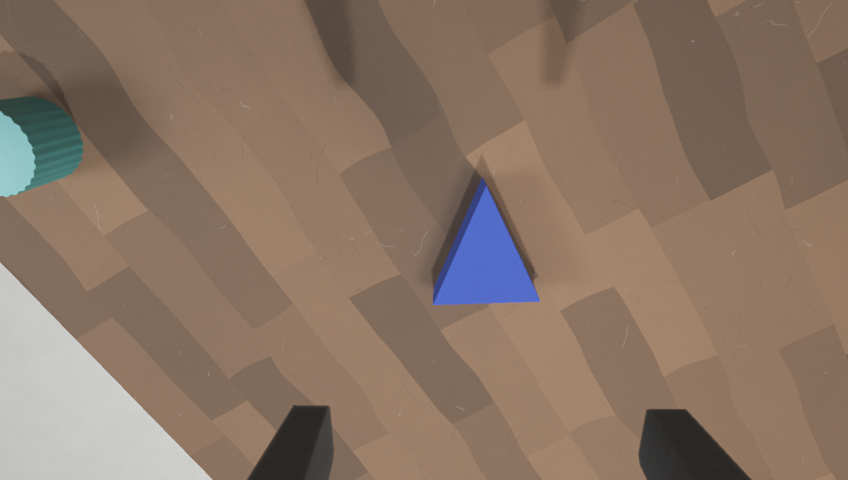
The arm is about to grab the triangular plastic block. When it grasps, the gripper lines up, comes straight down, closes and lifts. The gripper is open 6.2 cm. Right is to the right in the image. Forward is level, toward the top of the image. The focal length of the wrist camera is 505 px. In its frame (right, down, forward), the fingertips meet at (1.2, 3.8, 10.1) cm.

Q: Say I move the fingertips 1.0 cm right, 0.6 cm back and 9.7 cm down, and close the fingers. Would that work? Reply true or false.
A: true

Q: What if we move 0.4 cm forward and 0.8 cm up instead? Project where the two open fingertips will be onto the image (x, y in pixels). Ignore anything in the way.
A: (321, 442) and (663, 446)

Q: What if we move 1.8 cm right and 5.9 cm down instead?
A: (425, 295) and (627, 296)

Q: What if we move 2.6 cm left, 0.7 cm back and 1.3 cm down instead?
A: (233, 409) and (501, 412)

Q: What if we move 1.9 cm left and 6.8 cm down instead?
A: (313, 281) and (502, 282)
